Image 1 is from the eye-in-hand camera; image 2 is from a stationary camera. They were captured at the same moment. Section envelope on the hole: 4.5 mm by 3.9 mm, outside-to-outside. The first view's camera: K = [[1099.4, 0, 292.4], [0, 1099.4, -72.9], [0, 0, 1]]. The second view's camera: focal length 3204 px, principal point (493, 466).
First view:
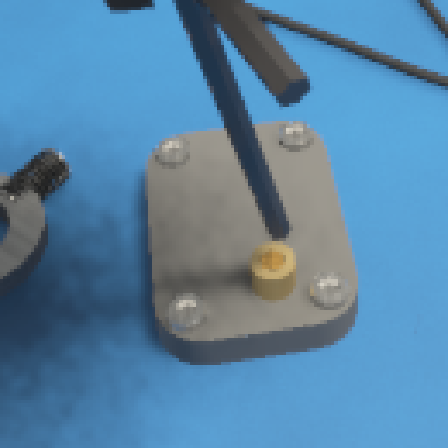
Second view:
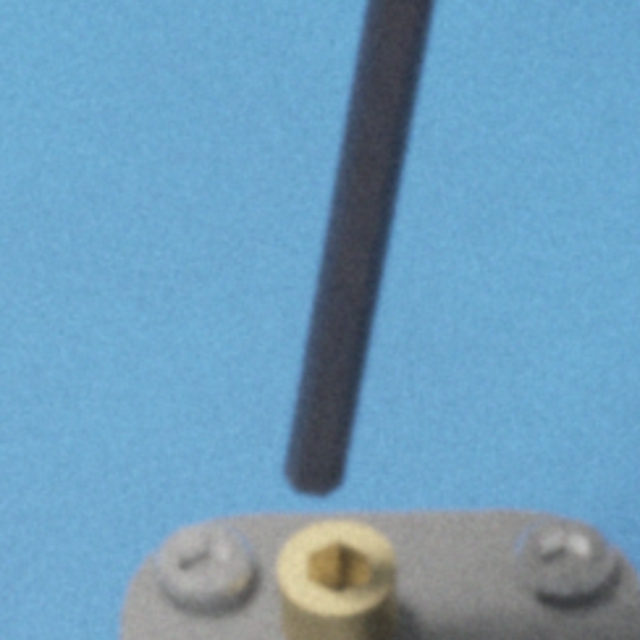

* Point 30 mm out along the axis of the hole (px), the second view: (327, 241)
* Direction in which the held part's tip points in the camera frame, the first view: [0.16, 0.64, 0.75]
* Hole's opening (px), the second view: (337, 567)
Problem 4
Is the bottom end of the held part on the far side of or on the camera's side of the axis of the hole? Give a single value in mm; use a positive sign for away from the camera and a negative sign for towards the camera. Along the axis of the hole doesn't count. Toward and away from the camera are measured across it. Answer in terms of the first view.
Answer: -0.4
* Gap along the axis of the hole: 7.9 mm
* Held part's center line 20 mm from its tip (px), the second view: (361, 215)
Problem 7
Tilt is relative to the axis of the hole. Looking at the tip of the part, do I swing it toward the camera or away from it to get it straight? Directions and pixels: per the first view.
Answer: Toward
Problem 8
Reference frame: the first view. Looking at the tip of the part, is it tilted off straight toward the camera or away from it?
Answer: Away
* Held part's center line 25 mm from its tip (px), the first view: (251, 157)
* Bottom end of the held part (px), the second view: (312, 483)
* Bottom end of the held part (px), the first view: (279, 230)
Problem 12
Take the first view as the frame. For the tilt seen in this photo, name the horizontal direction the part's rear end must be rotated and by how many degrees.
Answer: Right, 9°
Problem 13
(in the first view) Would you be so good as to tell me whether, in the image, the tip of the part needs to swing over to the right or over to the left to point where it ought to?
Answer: It needs to swing 9° over to the left.
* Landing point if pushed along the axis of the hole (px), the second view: (315, 561)
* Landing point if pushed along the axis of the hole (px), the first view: (281, 261)
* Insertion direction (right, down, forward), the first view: [0.03, 0.82, 0.57]
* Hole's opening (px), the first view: (272, 260)
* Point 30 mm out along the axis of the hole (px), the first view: (265, 134)
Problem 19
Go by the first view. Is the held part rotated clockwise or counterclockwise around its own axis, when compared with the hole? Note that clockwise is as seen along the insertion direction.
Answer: Counterclockwise
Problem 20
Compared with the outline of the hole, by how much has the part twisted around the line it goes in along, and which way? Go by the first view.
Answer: Anticlockwise, 23°.
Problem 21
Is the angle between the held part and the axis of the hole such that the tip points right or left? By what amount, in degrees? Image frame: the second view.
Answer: 10 degrees left
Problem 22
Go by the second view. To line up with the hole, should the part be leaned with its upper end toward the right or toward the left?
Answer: Its upper end should be leaned toward the left.
